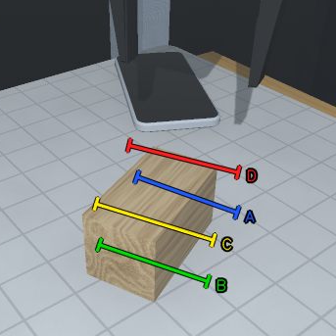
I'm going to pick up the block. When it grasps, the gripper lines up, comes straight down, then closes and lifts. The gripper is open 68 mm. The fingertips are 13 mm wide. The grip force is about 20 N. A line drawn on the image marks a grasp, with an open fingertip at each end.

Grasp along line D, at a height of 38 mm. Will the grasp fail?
No.
